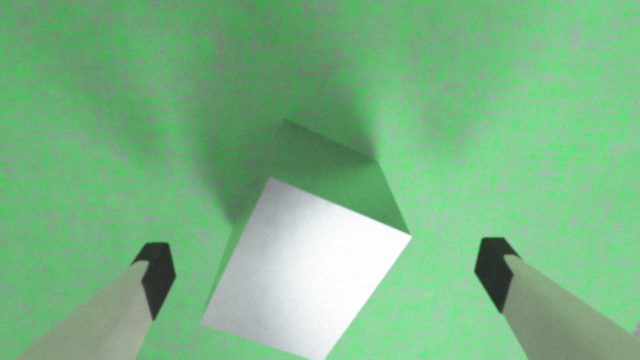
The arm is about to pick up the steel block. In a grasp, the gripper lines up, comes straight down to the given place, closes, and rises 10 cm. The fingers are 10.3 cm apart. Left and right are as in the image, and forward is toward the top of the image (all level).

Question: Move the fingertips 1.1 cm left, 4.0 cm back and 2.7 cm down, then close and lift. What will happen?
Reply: A finger catches its edge, and pushes it aside.
